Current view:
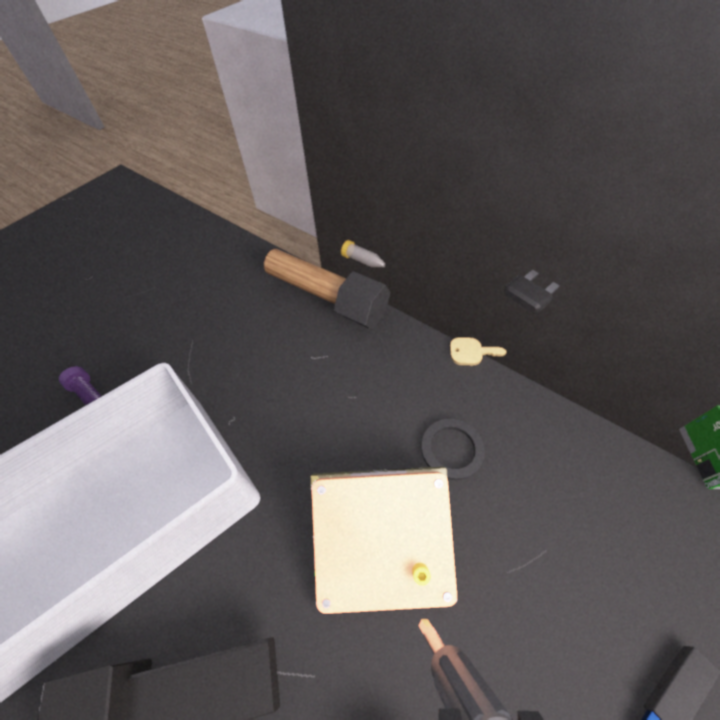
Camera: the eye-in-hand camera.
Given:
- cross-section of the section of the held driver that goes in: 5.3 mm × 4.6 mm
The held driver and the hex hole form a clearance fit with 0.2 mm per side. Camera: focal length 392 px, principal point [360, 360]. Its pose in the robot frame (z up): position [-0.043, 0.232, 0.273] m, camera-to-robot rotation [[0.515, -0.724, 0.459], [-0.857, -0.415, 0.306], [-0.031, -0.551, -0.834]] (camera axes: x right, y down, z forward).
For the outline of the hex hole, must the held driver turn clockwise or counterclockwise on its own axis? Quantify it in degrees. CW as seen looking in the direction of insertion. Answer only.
Counterclockwise, 3°
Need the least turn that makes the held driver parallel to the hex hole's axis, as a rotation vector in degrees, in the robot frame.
[3, -11, -2]
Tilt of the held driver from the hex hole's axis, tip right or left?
Left
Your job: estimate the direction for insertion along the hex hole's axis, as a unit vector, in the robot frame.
[0.37, 0.25, -0.89]
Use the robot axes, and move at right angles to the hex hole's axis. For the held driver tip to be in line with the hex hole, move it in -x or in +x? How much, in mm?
+x, 5 mm
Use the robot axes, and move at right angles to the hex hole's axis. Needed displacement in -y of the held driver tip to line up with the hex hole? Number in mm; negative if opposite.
3
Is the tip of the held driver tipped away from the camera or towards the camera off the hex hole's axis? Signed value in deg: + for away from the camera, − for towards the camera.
10
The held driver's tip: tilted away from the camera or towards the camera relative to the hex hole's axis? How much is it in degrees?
Away, 10°
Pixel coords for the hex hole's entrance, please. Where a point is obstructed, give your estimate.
[422, 576]
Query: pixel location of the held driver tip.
[424, 625]
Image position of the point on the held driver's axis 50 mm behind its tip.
[455, 676]
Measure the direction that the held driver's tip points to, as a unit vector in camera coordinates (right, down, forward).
[-0.04, 0.31, 0.95]
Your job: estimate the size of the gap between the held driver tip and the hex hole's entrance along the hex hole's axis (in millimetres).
44 mm
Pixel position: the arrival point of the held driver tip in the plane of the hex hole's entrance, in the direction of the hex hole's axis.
[412, 582]
